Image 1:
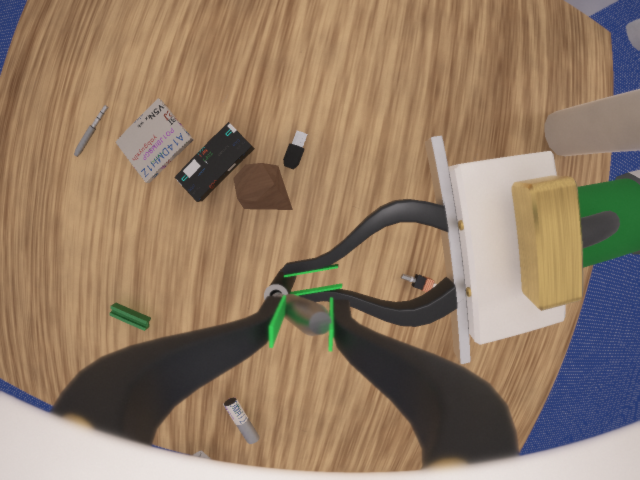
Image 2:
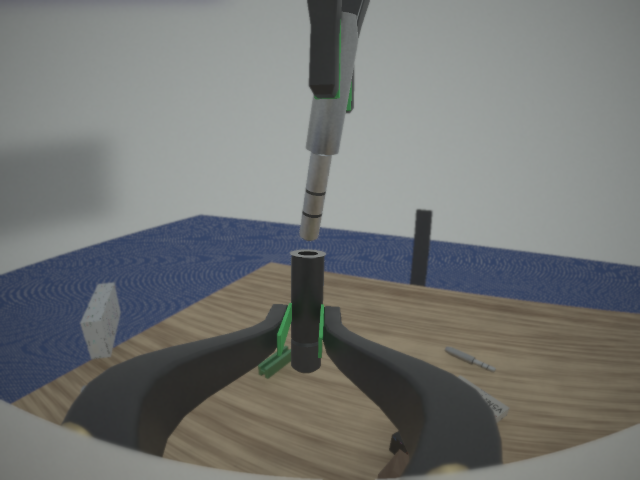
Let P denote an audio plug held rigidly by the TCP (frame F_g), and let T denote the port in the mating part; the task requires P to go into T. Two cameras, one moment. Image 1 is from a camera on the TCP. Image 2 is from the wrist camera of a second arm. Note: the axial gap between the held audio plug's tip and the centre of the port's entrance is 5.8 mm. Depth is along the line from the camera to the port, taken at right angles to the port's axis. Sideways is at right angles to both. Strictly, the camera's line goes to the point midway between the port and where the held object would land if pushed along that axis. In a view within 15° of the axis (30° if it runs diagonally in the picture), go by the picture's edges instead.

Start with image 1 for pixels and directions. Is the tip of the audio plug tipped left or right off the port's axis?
Left
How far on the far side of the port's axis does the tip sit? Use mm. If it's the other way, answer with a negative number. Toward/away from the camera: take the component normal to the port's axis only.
-1
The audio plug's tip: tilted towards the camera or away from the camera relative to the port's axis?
Away
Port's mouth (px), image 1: [276, 296]
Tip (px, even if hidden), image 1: [277, 299]
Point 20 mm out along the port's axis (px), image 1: [269, 309]
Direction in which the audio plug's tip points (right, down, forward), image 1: [-0.28, 0.07, 0.96]
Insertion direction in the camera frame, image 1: [0.03, -0.13, 0.99]
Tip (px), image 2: [308, 237]
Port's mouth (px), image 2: [308, 253]
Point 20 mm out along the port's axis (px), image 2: [309, 193]
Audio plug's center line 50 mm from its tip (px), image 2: [333, 82]
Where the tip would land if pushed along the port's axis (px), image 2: [308, 254]
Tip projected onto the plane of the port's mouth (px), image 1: [279, 295]
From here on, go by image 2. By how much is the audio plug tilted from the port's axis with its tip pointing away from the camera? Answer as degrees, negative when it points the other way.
21
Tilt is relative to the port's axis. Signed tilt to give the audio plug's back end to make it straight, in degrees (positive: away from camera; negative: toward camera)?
+21°
